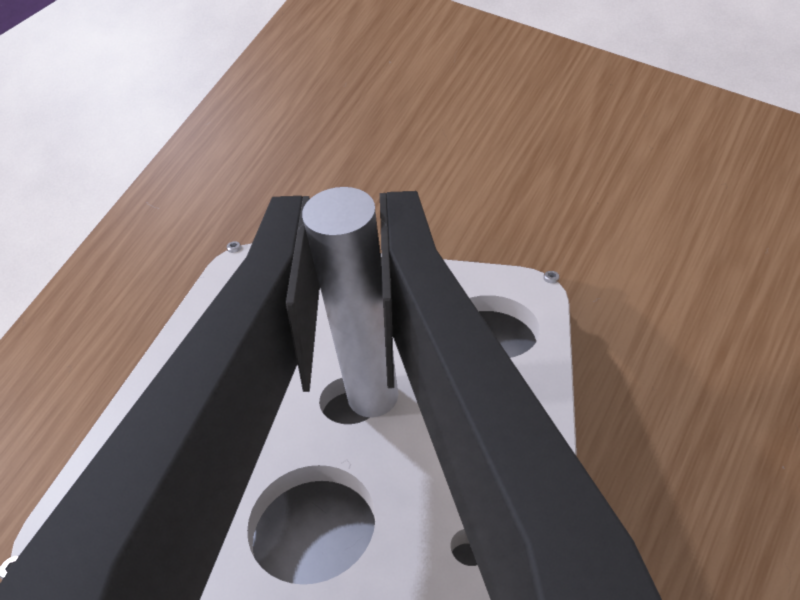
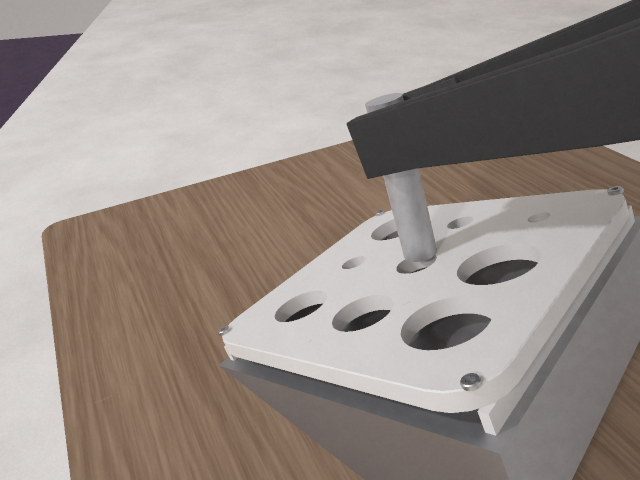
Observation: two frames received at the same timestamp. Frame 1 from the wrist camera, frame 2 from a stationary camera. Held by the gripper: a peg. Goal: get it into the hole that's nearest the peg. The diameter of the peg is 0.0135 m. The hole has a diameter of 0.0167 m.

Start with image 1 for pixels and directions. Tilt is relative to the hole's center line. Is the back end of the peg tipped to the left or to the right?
left
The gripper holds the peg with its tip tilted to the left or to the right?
The tip is tilted to the right.
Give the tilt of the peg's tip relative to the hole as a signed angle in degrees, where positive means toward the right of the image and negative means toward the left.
+4°
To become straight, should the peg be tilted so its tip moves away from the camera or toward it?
It should be tilted so its tip moves toward the camera.
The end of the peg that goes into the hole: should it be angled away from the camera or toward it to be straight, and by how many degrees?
Toward the camera, 8°
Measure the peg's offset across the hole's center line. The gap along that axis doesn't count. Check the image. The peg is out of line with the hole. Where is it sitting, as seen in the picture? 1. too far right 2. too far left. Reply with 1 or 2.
1
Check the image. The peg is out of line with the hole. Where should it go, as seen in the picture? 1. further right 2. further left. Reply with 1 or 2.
2
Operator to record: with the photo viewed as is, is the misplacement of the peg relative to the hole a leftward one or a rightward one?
Rightward
